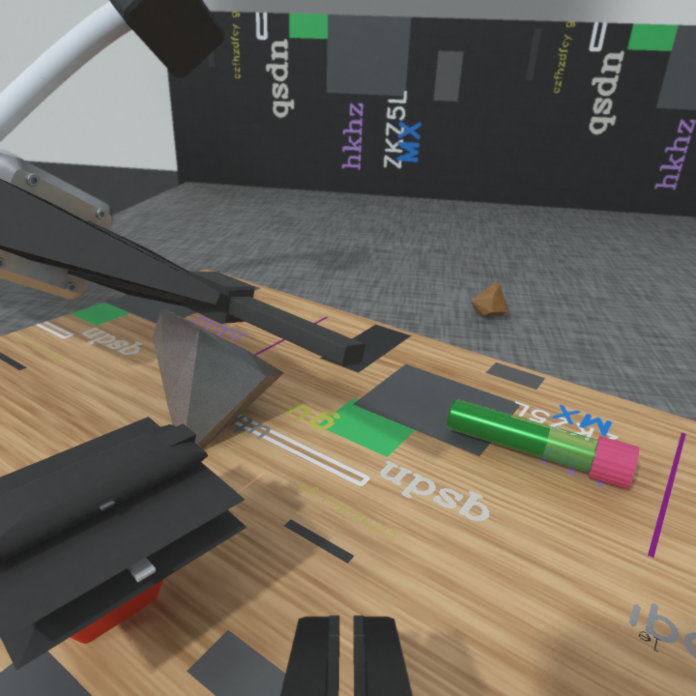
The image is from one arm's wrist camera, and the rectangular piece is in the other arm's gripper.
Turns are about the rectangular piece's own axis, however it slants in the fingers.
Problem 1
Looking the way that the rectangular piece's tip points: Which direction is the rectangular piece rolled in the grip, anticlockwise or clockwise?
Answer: clockwise

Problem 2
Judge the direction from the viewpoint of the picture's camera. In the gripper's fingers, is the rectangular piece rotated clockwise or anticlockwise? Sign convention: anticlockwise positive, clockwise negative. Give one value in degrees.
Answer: +20

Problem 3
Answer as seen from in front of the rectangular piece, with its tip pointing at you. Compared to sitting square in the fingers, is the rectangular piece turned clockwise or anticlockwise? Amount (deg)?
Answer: anticlockwise, 20 degrees
